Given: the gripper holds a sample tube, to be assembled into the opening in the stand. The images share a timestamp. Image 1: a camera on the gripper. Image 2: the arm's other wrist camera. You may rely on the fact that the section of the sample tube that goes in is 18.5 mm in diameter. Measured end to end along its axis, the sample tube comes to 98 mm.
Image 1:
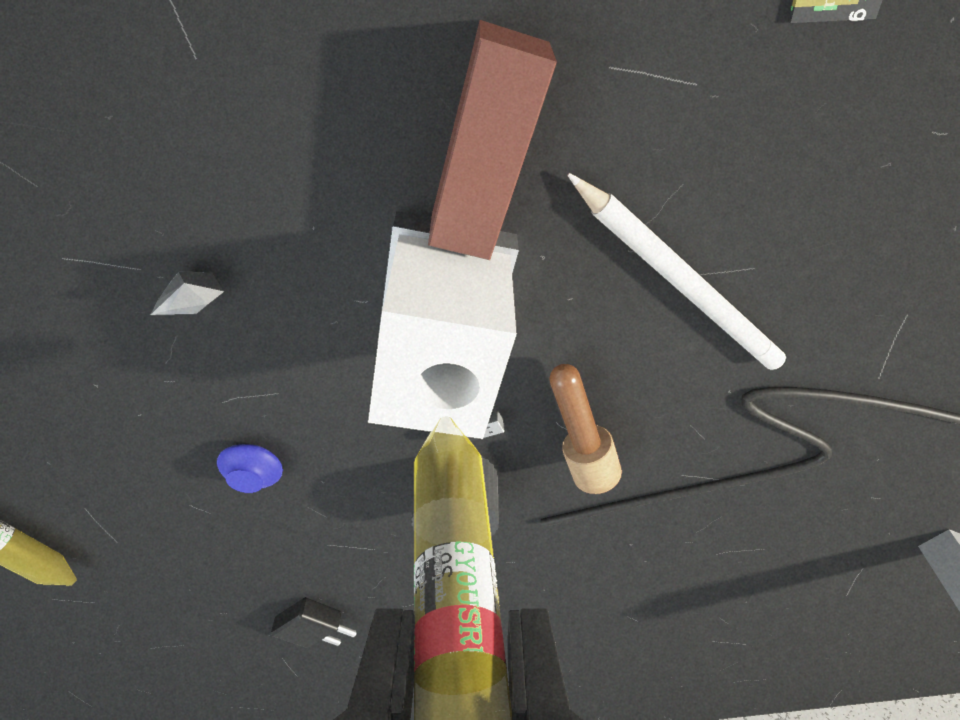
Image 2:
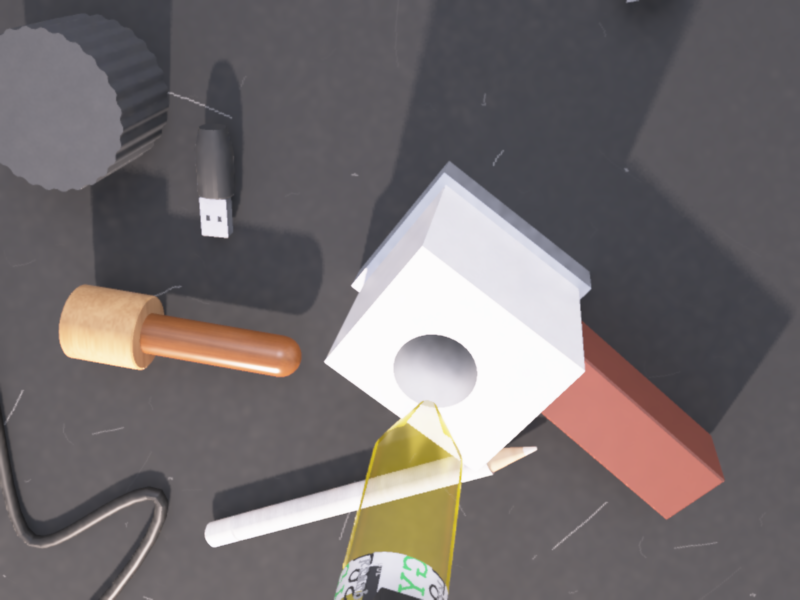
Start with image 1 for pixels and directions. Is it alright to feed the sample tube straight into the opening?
No. Swing the sample tube's tail end 5 degrees left and 4 degrees away from the camera, pivoting on its leading end. Then guide it straight in.
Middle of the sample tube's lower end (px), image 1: (445, 421)
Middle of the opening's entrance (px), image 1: (447, 387)
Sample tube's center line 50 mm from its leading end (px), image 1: (454, 571)
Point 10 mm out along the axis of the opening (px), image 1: (446, 409)
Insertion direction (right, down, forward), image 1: [0.00, -0.65, 0.76]
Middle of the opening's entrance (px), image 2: (435, 371)
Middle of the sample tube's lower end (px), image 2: (427, 408)
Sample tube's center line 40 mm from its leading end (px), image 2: (400, 550)
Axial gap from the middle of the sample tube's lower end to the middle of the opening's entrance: 16 mm
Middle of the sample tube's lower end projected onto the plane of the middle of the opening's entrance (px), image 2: (436, 372)
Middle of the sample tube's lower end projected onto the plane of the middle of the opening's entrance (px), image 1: (447, 386)
